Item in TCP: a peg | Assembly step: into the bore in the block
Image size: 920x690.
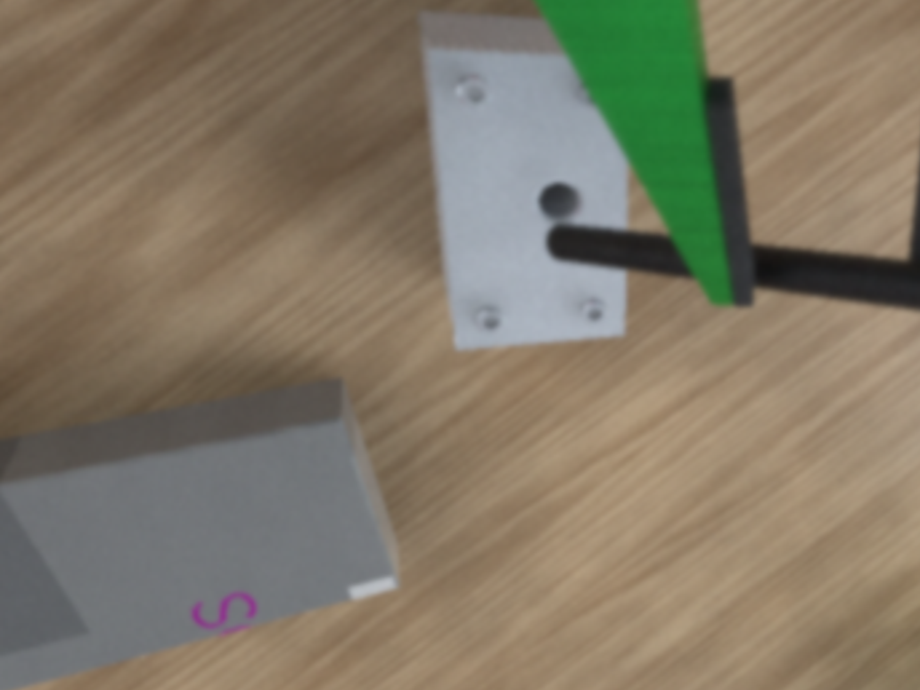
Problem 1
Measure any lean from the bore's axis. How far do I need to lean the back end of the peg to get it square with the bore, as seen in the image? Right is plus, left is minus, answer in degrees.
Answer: -34.7°
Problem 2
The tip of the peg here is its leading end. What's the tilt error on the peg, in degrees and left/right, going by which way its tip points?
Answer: 34.7° left
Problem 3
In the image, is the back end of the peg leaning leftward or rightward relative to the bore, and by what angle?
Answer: Rightward, 34.7°
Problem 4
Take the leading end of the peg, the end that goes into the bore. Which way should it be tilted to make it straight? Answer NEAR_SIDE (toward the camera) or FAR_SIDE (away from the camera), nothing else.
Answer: NEAR_SIDE
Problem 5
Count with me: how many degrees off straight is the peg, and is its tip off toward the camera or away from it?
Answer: 3.0 degrees, away from the camera.
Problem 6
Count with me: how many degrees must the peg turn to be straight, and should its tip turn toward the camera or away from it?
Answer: 3.0 degrees, toward the camera.
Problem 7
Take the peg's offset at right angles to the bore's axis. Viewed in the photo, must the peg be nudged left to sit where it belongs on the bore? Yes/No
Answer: No
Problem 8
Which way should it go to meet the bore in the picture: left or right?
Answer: Right
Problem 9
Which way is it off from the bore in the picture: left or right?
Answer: Left
